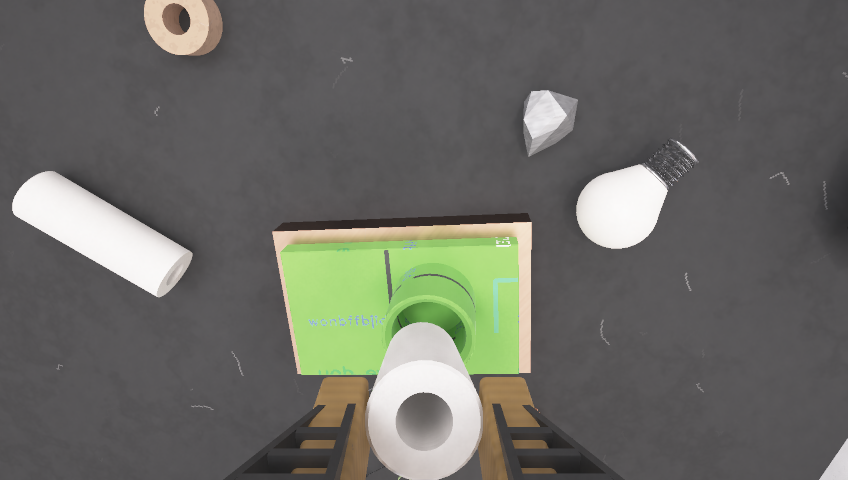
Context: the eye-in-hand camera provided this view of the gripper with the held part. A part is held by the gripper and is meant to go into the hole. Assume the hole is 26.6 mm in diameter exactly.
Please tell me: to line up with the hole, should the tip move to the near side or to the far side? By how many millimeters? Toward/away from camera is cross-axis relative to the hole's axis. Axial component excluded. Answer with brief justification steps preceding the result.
Tip at (422, 358), hole at (428, 338)
Gap along the axis ≈ 9.7 mm
Pushed straight in, it lands at (424, 342)
Its miss has a component of 4.3 px to the far side
Scale that way ≈ 2.48 px/mm
Offset = 4.3 / 2.48 = 1.7 mm
Final answer: Near side, 1.7 mm
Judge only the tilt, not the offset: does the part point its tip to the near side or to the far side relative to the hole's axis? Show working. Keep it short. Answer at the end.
If it were straight, the part would be seen about 34° from end-on
It's seen about 11° from end-on
Its back end leans 34 - 11 = 23° to the near side, so its tip points to the far side
Final answer: Far side
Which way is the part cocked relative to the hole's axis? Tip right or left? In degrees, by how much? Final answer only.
Left, 2 degrees
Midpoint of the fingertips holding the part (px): (423, 412)
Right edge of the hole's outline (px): (465, 344)
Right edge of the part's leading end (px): (457, 363)
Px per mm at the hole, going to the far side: 2.5
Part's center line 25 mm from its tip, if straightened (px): (413, 407)
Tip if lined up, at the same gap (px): (425, 354)
